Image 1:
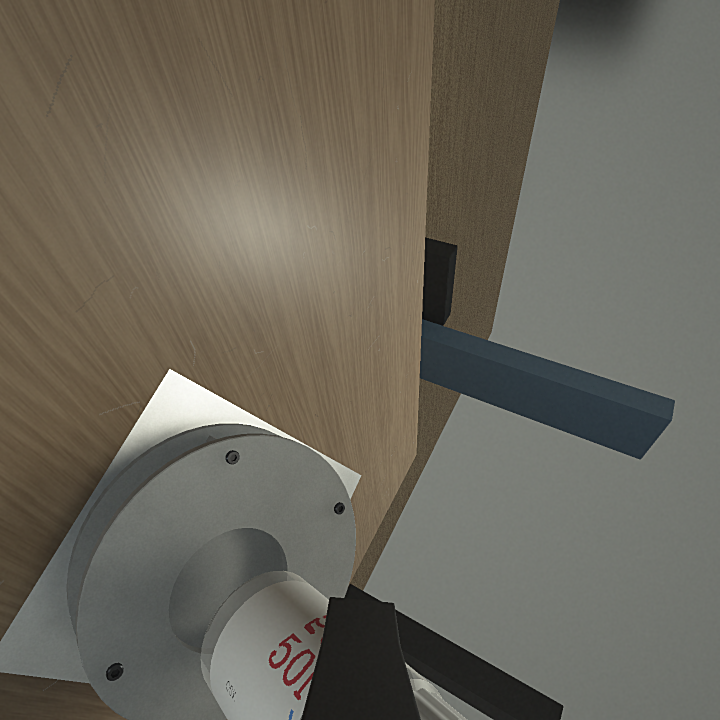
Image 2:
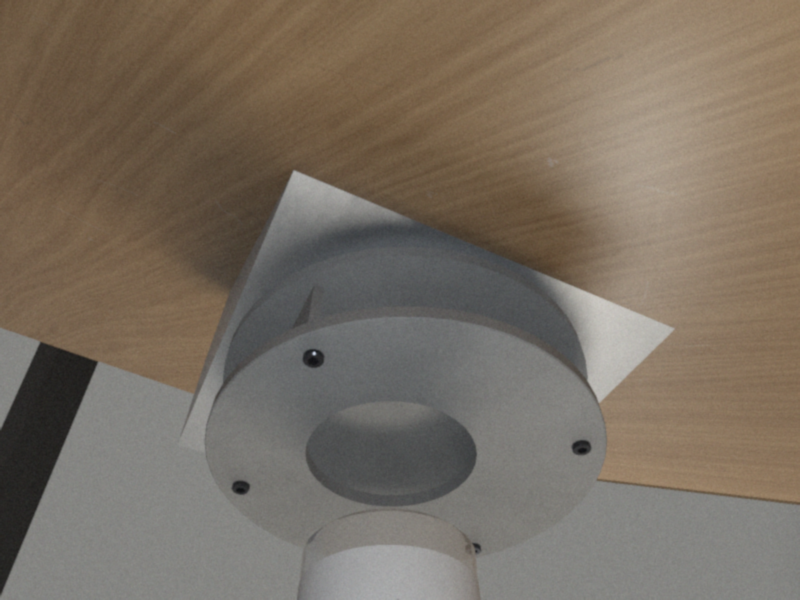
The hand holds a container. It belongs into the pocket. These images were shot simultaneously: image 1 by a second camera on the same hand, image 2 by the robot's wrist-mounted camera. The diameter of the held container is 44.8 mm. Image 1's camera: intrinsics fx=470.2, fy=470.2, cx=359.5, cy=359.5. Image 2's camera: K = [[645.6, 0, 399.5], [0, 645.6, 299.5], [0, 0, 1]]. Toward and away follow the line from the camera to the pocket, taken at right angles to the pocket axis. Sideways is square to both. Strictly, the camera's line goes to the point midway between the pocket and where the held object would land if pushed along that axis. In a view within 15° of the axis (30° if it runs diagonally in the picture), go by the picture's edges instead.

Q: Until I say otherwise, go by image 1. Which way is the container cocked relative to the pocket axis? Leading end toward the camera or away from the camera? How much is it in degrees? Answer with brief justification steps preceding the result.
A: Leading end at (260, 631)
30 mm back along its center line: (303, 680)
If it were straight, that would be at (303, 681)
The difference has a component of 0.7 px toward the camera
At about 2.32 px/mm, that's 0.7 / 2.32 = 0.3 mm
Its back end leans asin(0.3 / 30) = 1° that way, so its leading end points away from the camera
=> 1 degree away
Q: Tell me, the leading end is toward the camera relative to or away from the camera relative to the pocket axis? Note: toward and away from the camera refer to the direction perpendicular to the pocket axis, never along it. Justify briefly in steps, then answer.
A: Image 1: leading end at (260, 631), pocket at (232, 589)
Image 2: leading end at (389, 552), pocket at (391, 458)
Let g be the gap along the axis, d the offset away from image 1's camera, and s the offset to the right in image 1
s ≈ -2.2 mm
In image 1 it looks 17.4 mm out along the axis: 0.59 g + 0.81 d + 0.01 s = 17.4
In image 2 it looks -0.2 mm across the axis (right is positive): -0.75 d + 0.66 s = -0.2
Solving: g = 31.8 mm, d = -1.7 mm
=> Toward
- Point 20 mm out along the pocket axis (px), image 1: (253, 613)
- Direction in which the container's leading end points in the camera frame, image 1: [-0.61, -0.05, 0.79]
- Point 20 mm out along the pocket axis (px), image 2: (390, 517)
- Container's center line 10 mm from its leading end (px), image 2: (388, 590)
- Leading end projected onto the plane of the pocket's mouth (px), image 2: (390, 452)
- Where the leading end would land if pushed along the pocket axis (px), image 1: (226, 591)
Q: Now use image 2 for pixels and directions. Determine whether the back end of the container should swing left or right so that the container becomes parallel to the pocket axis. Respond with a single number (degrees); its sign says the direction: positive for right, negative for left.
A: 0
